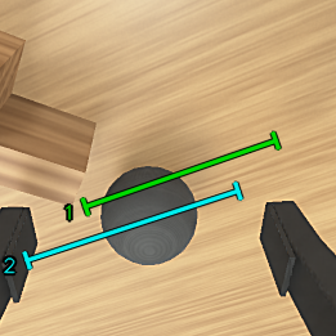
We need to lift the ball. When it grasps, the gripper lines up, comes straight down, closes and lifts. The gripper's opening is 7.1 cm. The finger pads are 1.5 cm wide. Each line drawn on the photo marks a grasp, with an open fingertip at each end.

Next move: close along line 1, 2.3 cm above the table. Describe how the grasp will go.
A finger catches its edge, and pushes it aside.
